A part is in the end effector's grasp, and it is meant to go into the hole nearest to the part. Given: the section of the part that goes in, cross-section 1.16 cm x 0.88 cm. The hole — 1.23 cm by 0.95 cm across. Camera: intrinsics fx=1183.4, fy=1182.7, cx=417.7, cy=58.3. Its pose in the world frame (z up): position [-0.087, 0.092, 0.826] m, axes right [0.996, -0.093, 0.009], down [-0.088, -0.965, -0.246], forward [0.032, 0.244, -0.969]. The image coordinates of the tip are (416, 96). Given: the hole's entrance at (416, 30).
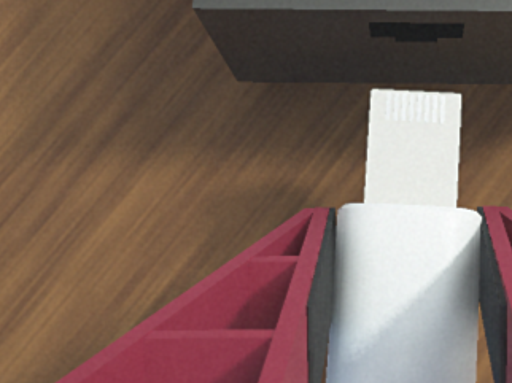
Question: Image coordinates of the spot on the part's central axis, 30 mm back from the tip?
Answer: (403, 329)
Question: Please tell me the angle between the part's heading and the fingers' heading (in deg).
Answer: 69°
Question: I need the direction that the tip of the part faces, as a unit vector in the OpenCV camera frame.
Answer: [0.05, -0.97, 0.24]
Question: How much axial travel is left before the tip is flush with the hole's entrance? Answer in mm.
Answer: 8.2 mm
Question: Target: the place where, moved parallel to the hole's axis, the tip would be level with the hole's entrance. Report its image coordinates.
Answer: (416, 36)
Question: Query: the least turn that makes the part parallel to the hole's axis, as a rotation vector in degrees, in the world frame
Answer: [0, 0, 3]
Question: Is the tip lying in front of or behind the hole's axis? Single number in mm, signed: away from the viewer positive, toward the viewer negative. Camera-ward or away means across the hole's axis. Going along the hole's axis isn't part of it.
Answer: 3.0
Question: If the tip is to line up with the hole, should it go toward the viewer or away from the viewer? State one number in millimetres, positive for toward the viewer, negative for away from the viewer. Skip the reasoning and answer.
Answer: 3.0
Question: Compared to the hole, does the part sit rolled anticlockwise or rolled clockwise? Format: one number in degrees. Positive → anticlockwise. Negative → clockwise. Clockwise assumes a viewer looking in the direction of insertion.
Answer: 0
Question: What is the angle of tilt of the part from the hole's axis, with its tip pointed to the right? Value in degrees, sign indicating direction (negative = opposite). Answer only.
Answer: 3
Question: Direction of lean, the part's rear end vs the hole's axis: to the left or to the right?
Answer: Left
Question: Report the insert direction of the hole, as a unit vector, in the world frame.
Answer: [0.10, 1.00, 0.00]
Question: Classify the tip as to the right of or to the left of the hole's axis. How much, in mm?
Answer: 0.0 mm
